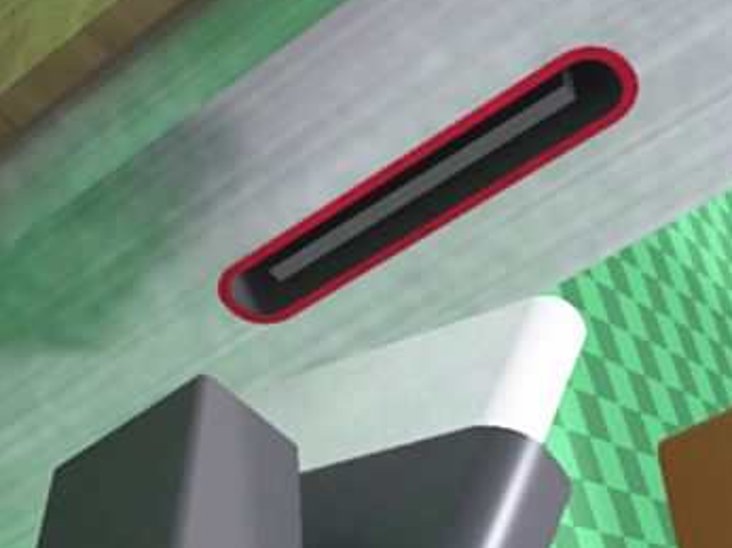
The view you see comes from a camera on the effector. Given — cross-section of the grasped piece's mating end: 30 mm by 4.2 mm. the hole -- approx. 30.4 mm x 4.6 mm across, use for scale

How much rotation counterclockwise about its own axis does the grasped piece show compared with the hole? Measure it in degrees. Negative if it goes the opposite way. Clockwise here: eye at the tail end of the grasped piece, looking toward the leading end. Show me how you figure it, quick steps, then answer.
Across its leading end, its midline runs from (362, 351) to (399, 397)
Matched to the hole, that would run from (362, 351) to (399, 397)
So it's rolled about 0°
=> 0
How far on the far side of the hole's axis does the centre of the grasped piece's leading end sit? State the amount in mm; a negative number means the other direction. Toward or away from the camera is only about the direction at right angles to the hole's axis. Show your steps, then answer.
Leading end at (381, 374), hole at (413, 198)
Gap along the axis ≈ 11.6 mm
Pushed straight in, it lands at (379, 248)
Its miss has a component of 48.2 px farther from the camera
Scale that way ≈ 11.56 px/mm
Offset = 48.2 / 11.56 = 4.2 mm
=> 4.2
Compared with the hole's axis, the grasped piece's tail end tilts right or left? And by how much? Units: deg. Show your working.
Leading end at (381, 374)
10 mm back along its center line: (325, 488)
If it were straight, that would be at (383, 496)
The difference has a component of 57.7 px left
At about 16.6 px/mm, that's 57.7 / 16.6 = 3.5 mm
Its tail end leans asin(3.5 / 10) = 20° that way, so its leading end points right
=> left, 20°
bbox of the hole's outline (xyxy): [231, 59, 623, 314]
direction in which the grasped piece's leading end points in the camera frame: [0.37, -0.77, 0.52]
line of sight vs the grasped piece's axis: 49°
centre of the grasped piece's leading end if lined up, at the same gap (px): (417, 325)
